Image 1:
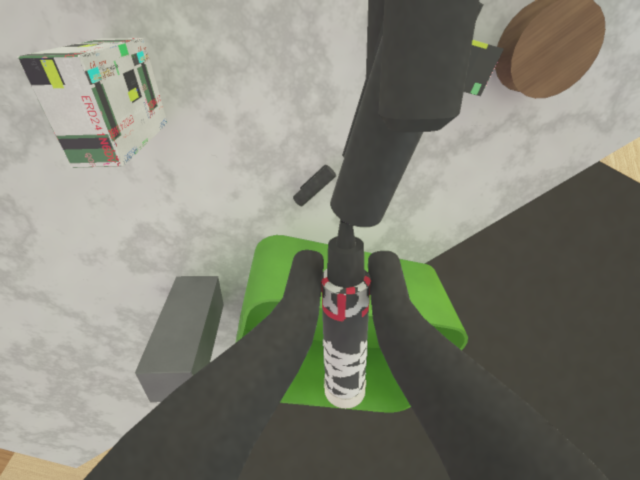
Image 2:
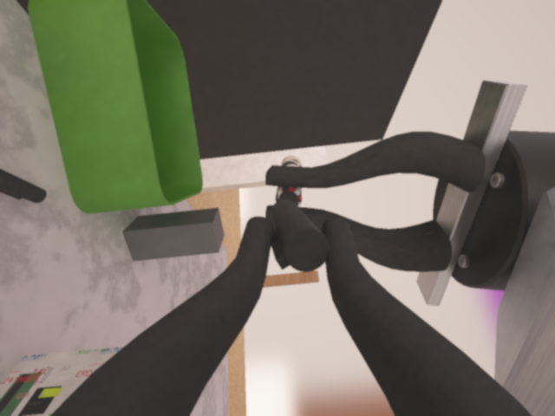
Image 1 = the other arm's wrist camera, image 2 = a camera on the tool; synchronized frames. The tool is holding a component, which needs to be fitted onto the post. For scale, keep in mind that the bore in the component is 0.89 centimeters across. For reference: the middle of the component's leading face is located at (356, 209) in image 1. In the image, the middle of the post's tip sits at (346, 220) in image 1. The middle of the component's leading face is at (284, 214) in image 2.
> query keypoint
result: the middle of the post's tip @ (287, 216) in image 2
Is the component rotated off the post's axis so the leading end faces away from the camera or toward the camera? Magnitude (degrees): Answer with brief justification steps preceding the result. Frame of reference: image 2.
Leading end at (284, 214)
30 mm back along its center line: (302, 242)
If it were straight, that would be at (278, 270)
The difference has a component of 25.8 px toward the camera
At about 3.04 px/mm, that's 25.8 / 3.04 = 8.5 mm
Its rear end leans asin(8.5 / 30) = 16° that way, so its leading end points away from the camera
Final answer: Away, 16°
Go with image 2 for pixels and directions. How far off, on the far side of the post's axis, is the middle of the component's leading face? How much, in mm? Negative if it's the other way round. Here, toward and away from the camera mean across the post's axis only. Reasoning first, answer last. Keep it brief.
Image 2: leading end at (284, 214), post at (287, 216)
Image 1: leading end at (356, 209), post at (346, 220)
Let g be the gap along the axis, d the offset away from image 2's camera, and s the offset to the right in image 2
s ≈ -1.1 mm
In image 2 it looks -0.8 mm out along the axis: 0.5 g + 0.86 d + 0.01 s = -0.8
In image 1 it looks 2.1 mm out along the axis: 0.88 g + 0.02 d - 0.47 s = 2.1
Solving: g = 1.8 mm, d = -2.0 mm
Final answer: -2.0
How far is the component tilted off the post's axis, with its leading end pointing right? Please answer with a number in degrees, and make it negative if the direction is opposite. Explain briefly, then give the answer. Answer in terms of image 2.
Leading end at (284, 214)
30 mm back along its center line: (302, 242)
If it were straight, that would be at (278, 270)
The difference has a component of 20.6 px right
At about 3.82 px/mm, that's 20.6 / 3.82 = 5.4 mm
Its rear end leans asin(5.4 / 30) = 10° that way, so its leading end points left
Final answer: -10
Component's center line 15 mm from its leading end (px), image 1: (382, 141)
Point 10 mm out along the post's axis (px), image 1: (346, 172)
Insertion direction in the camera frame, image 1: [0.03, 0.86, 0.52]
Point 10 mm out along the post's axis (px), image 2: (285, 231)
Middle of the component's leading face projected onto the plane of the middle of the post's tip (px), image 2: (284, 211)
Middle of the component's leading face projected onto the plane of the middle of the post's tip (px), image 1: (355, 218)
